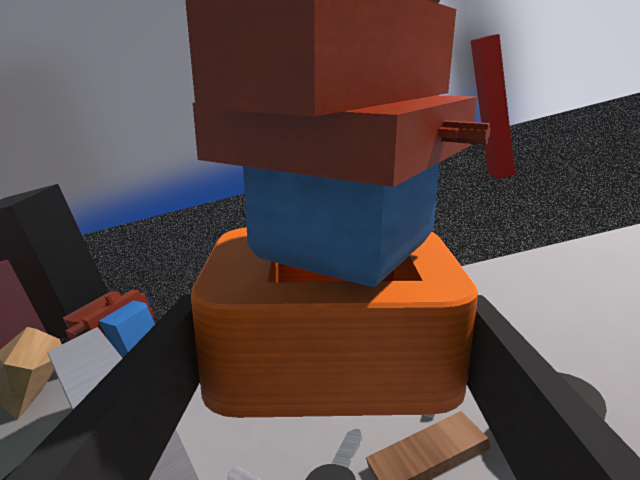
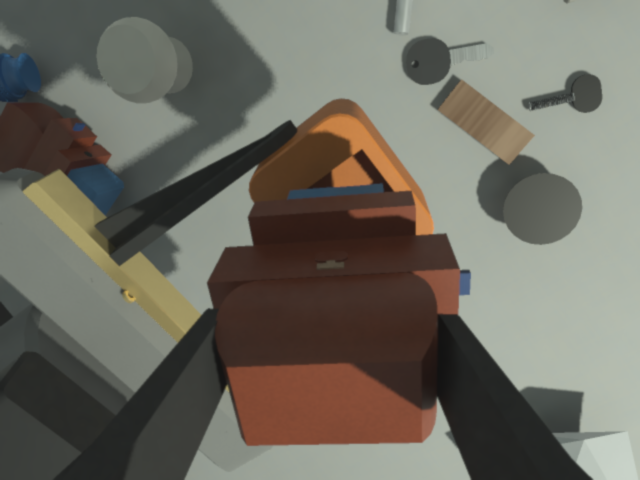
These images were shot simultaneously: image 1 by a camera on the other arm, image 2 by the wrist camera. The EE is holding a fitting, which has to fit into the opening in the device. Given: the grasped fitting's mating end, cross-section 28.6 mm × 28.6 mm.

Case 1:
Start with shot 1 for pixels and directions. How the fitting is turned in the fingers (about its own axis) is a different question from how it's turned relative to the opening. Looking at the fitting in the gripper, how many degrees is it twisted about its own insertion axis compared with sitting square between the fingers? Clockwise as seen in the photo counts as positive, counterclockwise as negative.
-6°
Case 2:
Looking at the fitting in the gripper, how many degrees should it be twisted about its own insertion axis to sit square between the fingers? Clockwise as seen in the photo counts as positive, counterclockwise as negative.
6°
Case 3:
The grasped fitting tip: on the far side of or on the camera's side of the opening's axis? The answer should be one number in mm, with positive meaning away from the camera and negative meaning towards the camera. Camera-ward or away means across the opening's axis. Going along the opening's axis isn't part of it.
-5.1
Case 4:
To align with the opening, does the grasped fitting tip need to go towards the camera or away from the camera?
away
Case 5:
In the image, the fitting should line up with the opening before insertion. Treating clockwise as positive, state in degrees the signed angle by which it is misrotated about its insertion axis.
+32°
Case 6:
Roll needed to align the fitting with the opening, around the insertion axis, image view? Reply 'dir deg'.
ccw 32
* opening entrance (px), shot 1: (340, 252)
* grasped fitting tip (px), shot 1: (344, 250)
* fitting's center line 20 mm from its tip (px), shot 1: (346, 155)
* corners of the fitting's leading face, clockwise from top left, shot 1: (258, 258), (323, 223), (423, 242), (374, 287)
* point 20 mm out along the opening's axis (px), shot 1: (341, 163)
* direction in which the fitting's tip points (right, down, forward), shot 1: [0.00, 0.94, 0.35]
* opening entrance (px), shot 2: (351, 211)
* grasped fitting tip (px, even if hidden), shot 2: (340, 224)
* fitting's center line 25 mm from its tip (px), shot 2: (337, 263)
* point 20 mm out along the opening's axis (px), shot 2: (351, 239)
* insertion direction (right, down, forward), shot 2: [0.06, -0.46, 0.89]
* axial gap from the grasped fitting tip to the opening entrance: 2.6 mm
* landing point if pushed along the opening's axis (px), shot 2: (340, 220)
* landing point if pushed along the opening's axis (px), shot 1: (344, 261)
